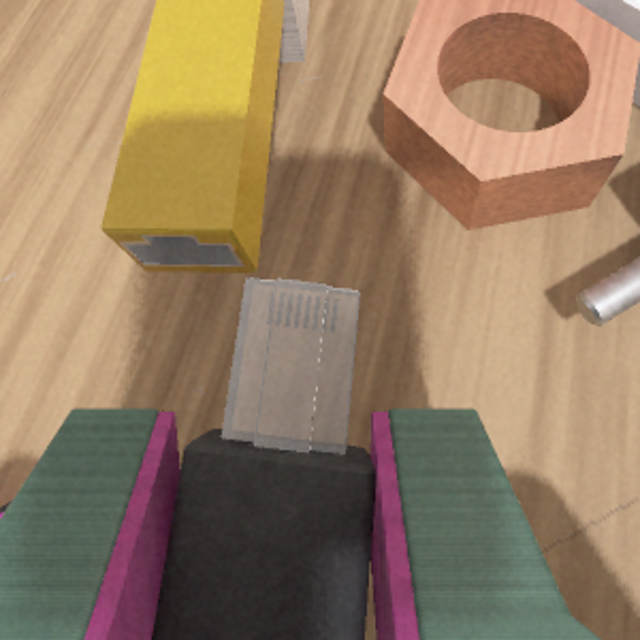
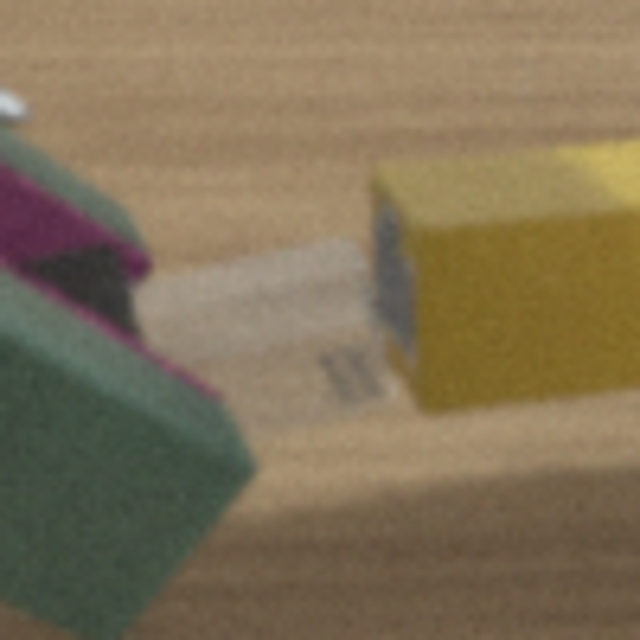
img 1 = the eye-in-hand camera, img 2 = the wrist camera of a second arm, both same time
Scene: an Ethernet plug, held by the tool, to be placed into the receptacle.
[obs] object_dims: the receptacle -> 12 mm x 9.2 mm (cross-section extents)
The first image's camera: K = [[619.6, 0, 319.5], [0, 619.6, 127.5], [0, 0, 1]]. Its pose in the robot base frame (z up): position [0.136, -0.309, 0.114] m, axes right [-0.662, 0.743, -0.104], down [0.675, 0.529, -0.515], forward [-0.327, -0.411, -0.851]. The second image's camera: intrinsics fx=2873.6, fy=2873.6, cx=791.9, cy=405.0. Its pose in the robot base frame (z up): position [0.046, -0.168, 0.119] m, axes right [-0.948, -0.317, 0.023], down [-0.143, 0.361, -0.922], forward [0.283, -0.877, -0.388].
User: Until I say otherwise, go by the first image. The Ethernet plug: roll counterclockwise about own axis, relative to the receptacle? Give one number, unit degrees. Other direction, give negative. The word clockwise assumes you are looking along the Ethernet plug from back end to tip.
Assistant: -6
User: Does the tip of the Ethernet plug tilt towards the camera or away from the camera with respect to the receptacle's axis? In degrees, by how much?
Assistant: 11° towards
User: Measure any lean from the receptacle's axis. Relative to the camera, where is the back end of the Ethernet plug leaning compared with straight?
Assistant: Away from the camera
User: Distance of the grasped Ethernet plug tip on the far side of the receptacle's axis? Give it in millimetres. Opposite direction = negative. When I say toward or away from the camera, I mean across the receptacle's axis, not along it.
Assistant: -7.0
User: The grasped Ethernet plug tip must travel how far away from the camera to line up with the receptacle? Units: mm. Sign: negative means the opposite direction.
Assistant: +7.0
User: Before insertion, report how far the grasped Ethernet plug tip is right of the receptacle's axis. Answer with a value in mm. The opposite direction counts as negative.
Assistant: +13.6
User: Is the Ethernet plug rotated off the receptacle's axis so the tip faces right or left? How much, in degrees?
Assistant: 2° right
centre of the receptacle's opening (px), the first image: (183, 254)
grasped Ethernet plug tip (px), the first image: (304, 287)
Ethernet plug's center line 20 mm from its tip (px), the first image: (277, 503)
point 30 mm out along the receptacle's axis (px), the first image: (131, 568)
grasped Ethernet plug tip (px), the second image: (375, 323)
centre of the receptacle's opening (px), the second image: (393, 289)
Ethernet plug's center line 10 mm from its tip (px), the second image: (225, 359)
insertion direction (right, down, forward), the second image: [0.94, -0.12, 0.33]
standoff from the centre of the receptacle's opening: 4.6 mm
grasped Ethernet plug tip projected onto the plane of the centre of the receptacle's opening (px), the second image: (443, 316)
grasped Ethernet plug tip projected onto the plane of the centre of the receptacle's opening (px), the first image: (306, 245)
